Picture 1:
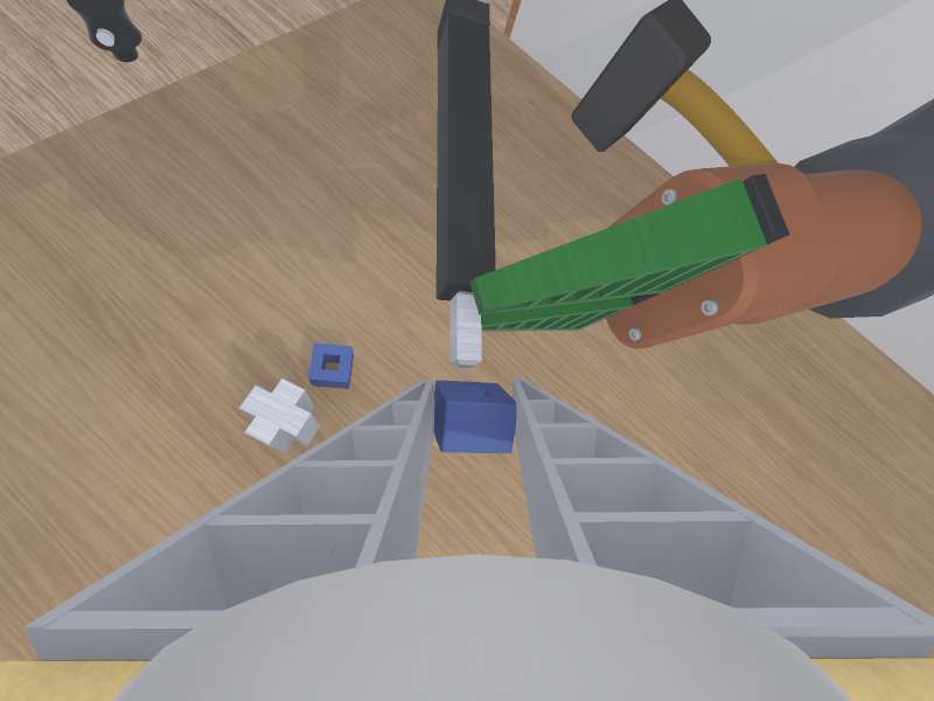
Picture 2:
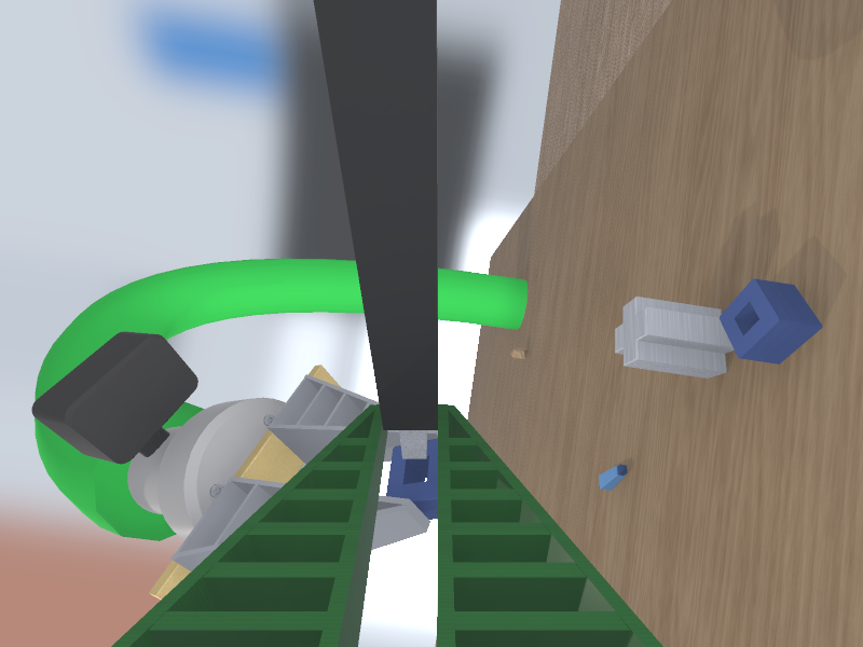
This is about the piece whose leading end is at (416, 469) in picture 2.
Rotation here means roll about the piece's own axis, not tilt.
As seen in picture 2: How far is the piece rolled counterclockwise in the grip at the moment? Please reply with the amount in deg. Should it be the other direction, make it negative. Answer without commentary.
14
